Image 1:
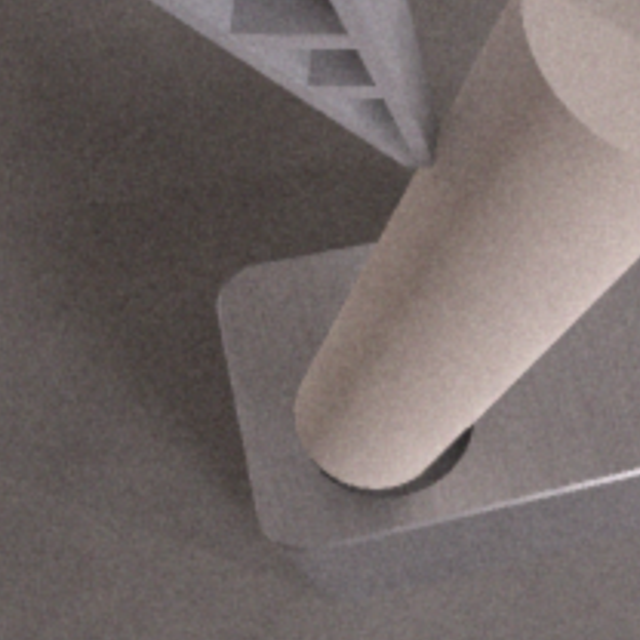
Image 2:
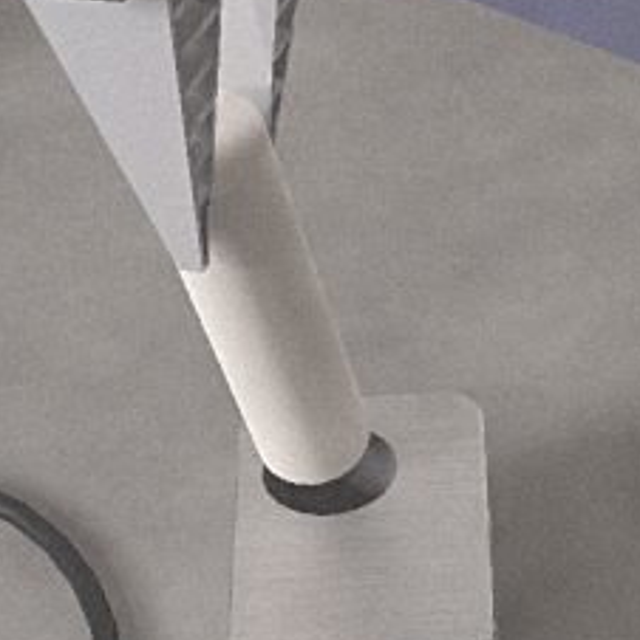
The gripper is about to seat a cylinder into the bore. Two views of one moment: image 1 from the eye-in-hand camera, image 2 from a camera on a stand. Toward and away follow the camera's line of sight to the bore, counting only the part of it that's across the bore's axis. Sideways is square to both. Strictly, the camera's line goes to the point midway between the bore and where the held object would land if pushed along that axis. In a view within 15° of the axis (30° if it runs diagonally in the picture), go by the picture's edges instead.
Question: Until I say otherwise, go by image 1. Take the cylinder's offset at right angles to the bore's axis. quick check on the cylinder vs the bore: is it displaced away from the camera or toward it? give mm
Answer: toward the camera, 2.4 mm
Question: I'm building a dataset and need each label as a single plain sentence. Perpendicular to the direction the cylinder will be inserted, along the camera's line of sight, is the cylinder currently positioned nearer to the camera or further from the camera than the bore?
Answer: It is positioned nearer to the camera.
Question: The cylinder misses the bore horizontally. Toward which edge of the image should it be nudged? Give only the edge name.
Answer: right
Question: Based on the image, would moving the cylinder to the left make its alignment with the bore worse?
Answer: Yes
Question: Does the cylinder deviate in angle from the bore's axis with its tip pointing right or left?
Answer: Left
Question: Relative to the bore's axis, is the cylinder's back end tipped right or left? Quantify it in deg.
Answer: 18 deg right
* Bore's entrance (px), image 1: (388, 415)
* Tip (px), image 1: (371, 417)
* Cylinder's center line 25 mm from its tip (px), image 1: (410, 366)
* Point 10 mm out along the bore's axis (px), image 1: (381, 396)
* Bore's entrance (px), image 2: (329, 469)
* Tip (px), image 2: (313, 434)
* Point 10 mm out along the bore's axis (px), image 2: (324, 436)
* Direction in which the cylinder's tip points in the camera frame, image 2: [0.05, 0.43, 0.90]
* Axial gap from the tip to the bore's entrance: 0.86 cm
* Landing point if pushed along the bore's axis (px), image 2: (317, 463)
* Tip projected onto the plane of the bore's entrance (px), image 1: (377, 432)
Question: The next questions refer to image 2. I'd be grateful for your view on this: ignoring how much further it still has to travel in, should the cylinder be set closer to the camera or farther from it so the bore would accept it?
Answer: closer
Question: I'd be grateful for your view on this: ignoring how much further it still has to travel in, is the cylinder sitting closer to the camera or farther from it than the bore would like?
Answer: farther
